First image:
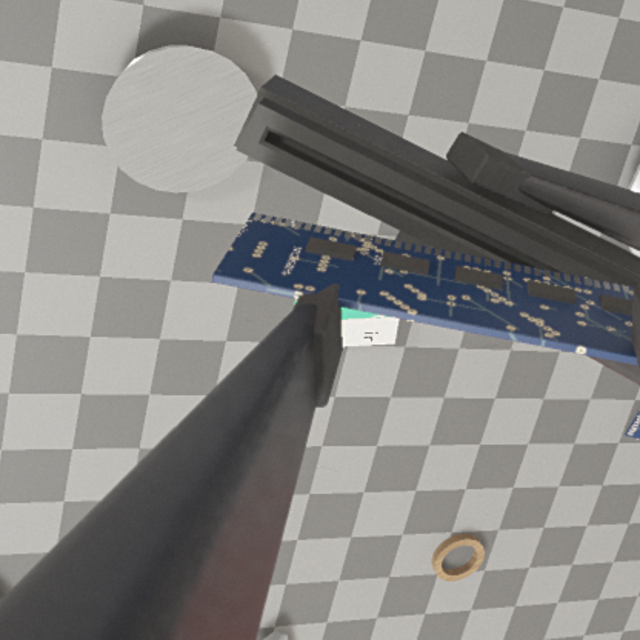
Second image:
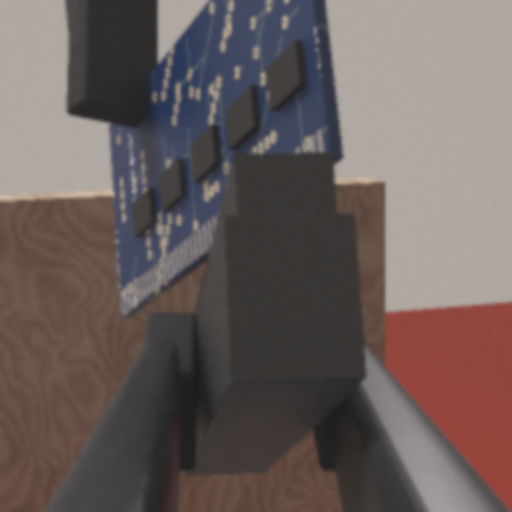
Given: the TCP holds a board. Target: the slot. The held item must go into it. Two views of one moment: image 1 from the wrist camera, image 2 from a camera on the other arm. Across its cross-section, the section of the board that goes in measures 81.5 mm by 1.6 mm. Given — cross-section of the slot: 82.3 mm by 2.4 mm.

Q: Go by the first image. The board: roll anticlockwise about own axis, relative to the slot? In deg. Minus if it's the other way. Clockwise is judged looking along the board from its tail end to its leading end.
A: 16

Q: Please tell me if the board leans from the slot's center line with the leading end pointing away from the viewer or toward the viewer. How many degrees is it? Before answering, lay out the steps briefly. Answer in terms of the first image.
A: Leading end at [453, 255]
30 mm back along its center line: [450, 317]
If it were straight, that would be at [452, 310]
The difference has a component of 7.1 px away from the viewer
At about 5.45 px/mm, that's 7.1 / 5.45 = 1.3 mm
Its tail end leans asin(1.3 / 30) = 2° that way, so its leading end points toward the viewer
=> Toward, 2°

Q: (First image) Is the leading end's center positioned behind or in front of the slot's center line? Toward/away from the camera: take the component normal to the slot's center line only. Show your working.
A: The first image: leading end at [453, 255], slot at [454, 229]
The second image: leading end at [210, 255], slot at [244, 260]
Let g be the gap along the axis, d the offset away from the first image's camera, and s the offset to the right in the first image
s ≈ 0.0 mm
In the first image it looks 5.2 mm out along the axis: 0.29 g + 0.96 d = 5.2
In the second image it looks 1.0 mm out along the axis: 0.97 g + 0.13 d + 0.21 s = 1.0
Solving: g = 0.3 mm, d = 5.3 mm
=> Behind

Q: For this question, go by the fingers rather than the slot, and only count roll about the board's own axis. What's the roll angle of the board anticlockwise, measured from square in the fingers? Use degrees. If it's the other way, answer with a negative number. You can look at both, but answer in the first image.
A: -12

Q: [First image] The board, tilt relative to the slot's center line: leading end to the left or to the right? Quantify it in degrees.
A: Right, 1°
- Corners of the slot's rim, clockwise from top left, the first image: [273, 133], [633, 311], [628, 321], [268, 144]
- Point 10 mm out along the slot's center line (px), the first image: [453, 244]
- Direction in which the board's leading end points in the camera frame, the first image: [0.03, -0.30, 0.95]
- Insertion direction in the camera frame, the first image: [0.02, -0.26, 0.97]
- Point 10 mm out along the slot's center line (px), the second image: [241, 190]
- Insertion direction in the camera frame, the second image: [0.04, 0.95, -0.30]
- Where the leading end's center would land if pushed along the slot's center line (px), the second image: [210, 257]
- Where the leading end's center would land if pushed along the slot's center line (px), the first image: [453, 254]

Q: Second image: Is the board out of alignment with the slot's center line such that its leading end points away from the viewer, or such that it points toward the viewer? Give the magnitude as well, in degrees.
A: Away, 1°

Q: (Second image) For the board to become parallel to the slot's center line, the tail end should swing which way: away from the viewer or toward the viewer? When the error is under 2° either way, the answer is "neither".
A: neither
